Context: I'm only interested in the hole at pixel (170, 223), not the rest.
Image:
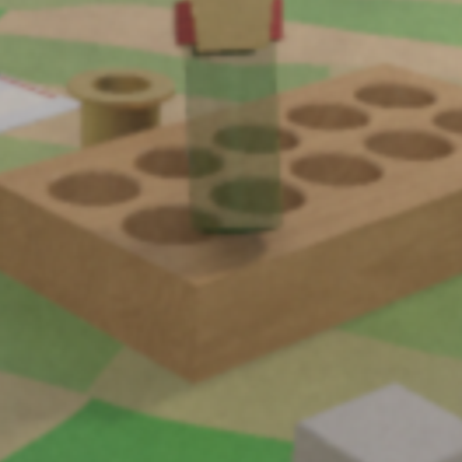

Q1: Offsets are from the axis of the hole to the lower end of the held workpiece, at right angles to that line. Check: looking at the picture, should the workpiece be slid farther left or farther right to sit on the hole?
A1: Farther left

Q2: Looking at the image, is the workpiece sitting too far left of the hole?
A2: No

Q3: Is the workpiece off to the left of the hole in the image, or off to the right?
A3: It's off to the right.

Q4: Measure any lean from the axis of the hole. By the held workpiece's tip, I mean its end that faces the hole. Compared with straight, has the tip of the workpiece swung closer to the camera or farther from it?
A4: closer

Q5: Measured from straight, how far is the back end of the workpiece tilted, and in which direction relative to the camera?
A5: 20°, away from the camera

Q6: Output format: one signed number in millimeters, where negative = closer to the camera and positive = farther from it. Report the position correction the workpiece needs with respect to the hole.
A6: 10.0

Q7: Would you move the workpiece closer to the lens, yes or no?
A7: No

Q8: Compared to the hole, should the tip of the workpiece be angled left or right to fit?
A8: Left.

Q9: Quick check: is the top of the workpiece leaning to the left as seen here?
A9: Yes.

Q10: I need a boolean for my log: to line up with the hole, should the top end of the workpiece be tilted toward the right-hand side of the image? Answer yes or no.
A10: yes
